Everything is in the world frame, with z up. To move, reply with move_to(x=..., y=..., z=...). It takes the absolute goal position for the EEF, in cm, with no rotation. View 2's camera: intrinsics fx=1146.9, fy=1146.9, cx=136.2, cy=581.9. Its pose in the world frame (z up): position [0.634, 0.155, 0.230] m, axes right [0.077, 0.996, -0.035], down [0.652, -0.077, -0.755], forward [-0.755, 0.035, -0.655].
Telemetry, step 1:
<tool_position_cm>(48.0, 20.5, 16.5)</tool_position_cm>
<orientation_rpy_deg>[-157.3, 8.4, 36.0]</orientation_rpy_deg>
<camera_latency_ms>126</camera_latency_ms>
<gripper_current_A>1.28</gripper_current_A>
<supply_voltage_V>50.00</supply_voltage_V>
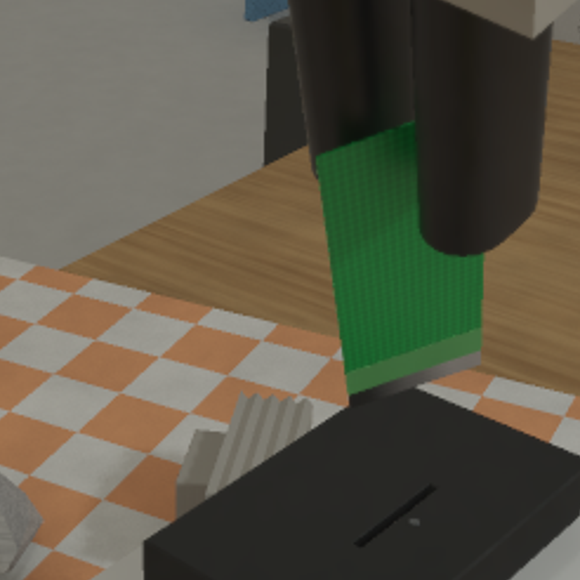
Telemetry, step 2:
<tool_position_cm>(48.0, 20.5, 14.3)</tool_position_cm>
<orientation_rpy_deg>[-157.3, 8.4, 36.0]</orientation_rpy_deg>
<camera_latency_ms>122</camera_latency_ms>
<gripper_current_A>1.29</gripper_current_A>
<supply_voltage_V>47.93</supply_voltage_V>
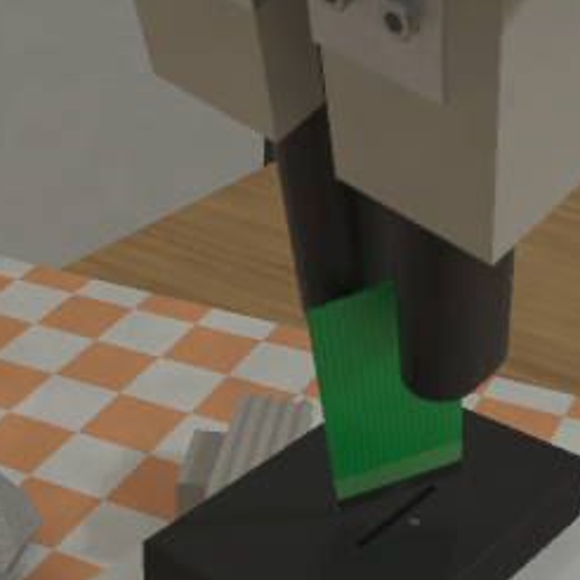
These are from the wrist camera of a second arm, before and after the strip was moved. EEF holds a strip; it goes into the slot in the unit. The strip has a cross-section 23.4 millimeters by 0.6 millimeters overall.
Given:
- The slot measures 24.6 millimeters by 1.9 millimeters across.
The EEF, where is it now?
(48.0, 20.5, 14.3)
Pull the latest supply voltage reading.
47.93 V
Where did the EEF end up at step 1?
(48.0, 20.5, 16.5)
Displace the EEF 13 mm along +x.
move_to(x=49.3, y=20.5, z=14.3)
